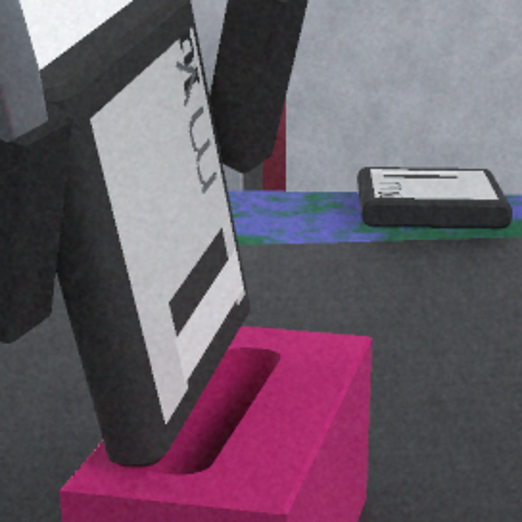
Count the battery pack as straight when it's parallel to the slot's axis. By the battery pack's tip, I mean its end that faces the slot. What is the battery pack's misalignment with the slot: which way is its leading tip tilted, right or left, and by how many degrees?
Right, 10 degrees
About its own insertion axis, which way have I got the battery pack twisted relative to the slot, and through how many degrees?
Clockwise, through 2 degrees.
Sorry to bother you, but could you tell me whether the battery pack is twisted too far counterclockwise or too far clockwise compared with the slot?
Clockwise
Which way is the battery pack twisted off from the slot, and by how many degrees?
Clockwise, 2°
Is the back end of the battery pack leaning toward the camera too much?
Yes
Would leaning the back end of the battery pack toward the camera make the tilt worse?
Yes
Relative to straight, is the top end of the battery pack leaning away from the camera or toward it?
It leans 6 degrees toward the camera.
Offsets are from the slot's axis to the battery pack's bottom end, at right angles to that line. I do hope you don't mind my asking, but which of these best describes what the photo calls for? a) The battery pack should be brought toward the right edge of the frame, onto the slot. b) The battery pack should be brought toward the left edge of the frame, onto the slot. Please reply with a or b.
a
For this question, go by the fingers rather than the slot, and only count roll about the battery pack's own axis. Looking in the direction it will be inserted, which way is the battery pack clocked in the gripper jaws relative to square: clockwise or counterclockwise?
Counterclockwise
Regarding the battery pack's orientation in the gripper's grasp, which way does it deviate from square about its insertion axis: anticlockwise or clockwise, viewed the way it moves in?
Anticlockwise
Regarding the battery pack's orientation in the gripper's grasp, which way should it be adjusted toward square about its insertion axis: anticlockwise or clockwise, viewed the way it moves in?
Clockwise
